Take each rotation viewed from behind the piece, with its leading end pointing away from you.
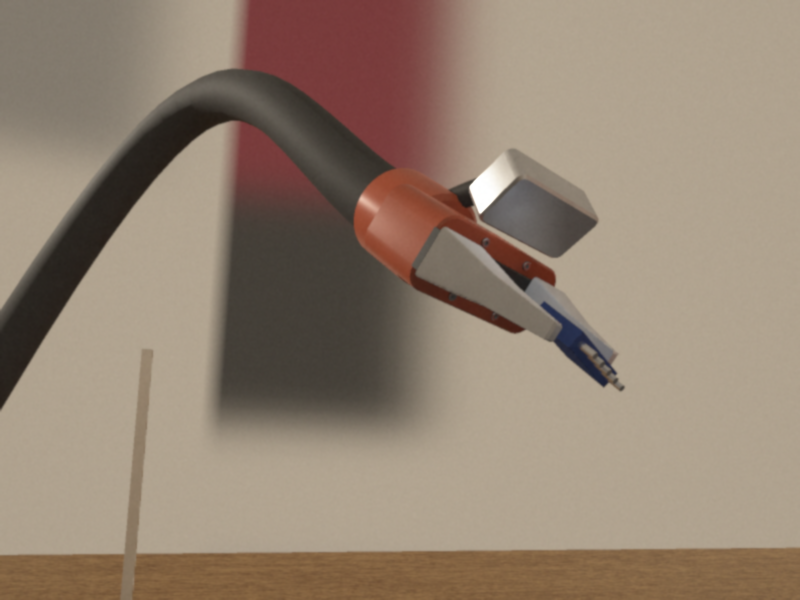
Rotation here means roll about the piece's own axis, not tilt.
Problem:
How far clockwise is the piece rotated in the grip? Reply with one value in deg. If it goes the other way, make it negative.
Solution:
-14

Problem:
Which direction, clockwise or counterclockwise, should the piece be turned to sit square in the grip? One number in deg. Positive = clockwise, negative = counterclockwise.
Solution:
+14
